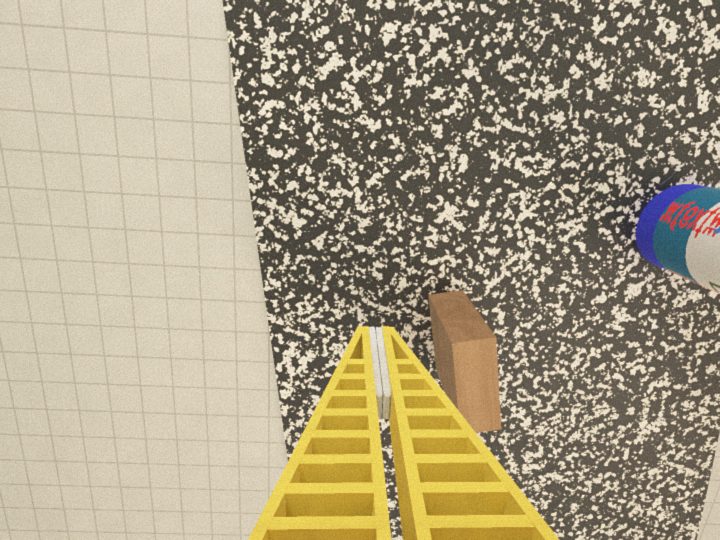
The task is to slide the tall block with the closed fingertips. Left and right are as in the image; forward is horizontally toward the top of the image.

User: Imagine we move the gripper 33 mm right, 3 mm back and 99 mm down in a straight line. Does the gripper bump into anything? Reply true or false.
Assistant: false
